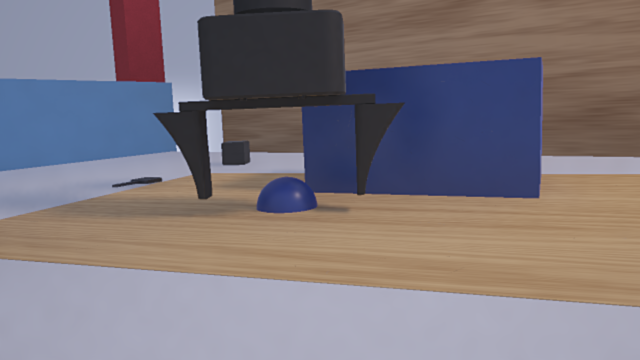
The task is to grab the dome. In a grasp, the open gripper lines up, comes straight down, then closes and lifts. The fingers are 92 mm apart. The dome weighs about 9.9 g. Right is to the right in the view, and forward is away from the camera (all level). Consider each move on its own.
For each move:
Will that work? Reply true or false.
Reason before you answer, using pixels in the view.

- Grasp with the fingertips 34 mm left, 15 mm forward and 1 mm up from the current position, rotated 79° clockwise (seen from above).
Open fingertips: [233, 182] and [227, 204]
Their height above the table: 12 mm
Way in: clear.
Between the pads: nothing. They close 11 mm to the side of it.
Answer: false

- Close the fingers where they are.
Open fingertips: [209, 197] and [357, 193]
Their height above the table: 11 mm
Way in: clear.
The fingers overlap it by 7 mm from their tips.
They meet a corner or a slope.
That's too steep for friction to hold.
Answer: false
